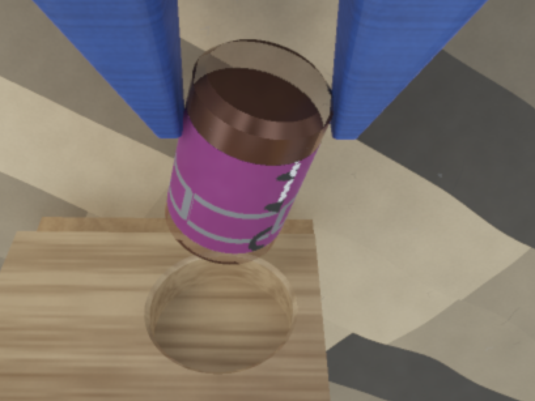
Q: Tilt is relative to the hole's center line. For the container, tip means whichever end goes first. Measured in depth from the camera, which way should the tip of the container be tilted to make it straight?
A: Toward the camera

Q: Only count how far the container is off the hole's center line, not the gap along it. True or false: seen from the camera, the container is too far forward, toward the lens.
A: False

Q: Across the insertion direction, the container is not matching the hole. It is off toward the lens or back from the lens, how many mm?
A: Back from the lens, 12.7 mm.

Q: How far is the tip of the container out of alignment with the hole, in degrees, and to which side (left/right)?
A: 12.9 degrees, left

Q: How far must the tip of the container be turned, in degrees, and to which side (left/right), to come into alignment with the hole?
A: 12.9 degrees, right

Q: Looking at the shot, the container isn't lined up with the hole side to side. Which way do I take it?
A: Left

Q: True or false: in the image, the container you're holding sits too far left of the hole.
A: False
